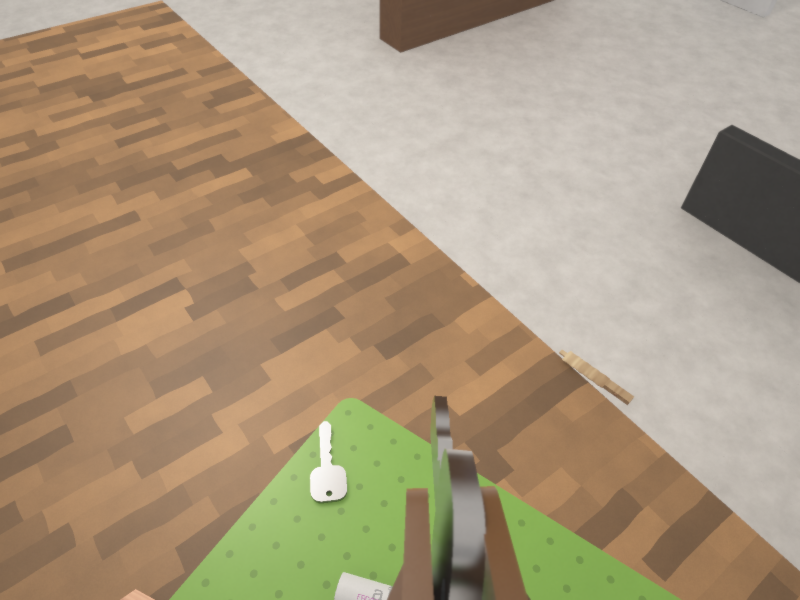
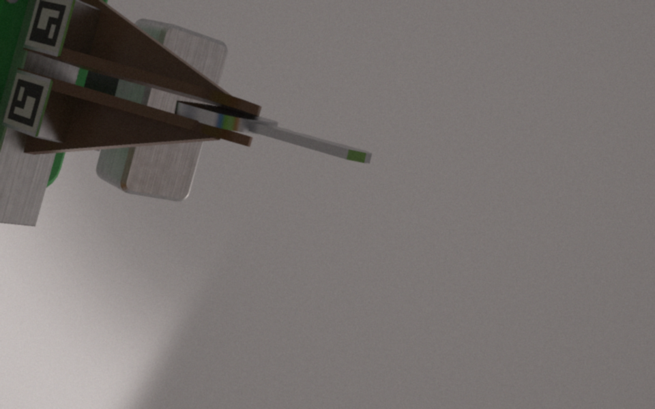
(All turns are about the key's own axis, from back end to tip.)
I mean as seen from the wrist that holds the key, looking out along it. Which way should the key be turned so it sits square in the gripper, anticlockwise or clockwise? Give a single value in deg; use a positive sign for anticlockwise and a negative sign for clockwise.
7
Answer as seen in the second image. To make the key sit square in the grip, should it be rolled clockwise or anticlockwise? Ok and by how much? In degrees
Clockwise, 7 deg
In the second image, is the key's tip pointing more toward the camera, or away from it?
Toward
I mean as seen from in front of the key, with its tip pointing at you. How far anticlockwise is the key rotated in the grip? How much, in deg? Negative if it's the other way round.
7
